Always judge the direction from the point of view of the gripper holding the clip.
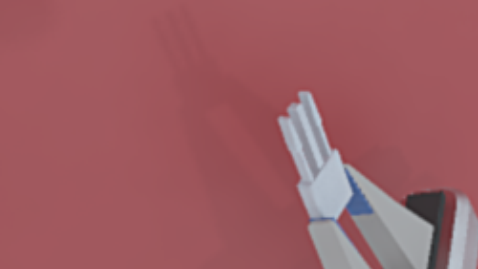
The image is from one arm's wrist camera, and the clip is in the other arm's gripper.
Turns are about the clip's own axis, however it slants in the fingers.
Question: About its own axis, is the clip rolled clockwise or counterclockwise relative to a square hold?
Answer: Counterclockwise
